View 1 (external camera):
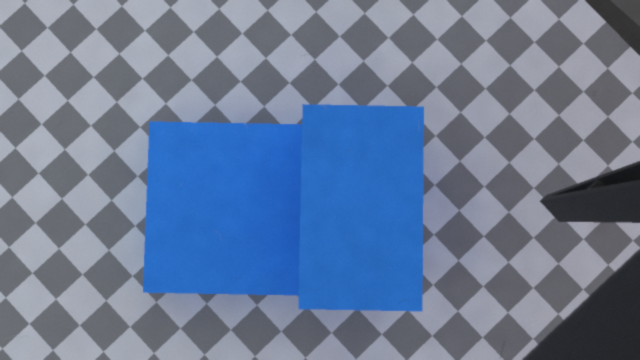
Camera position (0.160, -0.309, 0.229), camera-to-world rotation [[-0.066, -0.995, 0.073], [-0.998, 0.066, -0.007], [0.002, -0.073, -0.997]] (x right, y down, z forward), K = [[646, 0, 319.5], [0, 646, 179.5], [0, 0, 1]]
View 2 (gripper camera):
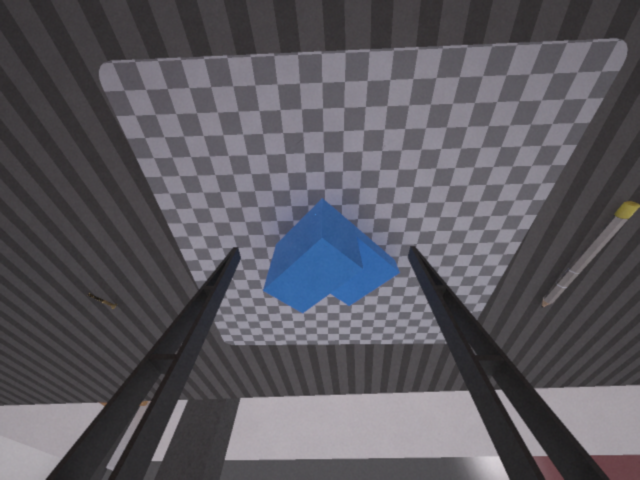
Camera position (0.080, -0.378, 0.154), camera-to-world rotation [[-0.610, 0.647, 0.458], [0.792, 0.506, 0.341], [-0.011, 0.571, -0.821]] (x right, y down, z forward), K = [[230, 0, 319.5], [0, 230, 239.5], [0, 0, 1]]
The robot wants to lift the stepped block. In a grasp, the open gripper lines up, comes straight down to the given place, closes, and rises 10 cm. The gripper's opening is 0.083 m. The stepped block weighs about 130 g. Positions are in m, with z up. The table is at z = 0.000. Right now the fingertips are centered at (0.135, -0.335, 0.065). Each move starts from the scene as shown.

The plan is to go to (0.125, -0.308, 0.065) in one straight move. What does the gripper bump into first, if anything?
Nothing

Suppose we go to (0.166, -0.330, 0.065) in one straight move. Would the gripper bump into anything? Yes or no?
No

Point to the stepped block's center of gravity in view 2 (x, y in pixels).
(326, 259)

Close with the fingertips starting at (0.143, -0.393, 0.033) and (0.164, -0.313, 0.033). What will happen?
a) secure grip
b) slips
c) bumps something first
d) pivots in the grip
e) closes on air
c

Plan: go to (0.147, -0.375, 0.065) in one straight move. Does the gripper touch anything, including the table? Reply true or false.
false

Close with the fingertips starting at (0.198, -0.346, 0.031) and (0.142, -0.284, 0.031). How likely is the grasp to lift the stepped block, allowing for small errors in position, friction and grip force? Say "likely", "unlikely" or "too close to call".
too close to call

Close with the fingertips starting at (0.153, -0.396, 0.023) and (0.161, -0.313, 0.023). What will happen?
A finger hits the stepped block on the way in.

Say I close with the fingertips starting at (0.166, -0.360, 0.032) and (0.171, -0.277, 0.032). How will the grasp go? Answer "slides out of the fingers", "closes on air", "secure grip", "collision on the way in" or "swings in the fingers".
secure grip

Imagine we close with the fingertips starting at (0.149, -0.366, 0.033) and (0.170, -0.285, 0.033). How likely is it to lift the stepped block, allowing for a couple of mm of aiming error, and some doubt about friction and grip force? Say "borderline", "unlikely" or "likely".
likely

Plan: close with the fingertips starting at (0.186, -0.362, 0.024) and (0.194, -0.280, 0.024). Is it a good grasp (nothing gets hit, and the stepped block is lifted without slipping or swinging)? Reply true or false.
true

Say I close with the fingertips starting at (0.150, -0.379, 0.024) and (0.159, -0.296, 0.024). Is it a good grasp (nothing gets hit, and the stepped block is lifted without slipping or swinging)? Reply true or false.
true

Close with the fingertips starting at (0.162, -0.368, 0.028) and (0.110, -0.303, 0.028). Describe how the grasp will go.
It slips out as the fingers close.

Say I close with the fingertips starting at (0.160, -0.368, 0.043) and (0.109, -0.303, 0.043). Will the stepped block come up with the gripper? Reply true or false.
false

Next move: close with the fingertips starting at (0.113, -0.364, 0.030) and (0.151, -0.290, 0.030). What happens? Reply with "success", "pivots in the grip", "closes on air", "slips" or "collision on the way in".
slips

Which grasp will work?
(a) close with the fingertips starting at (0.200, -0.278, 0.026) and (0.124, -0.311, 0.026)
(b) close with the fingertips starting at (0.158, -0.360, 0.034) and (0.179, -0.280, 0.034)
(b)
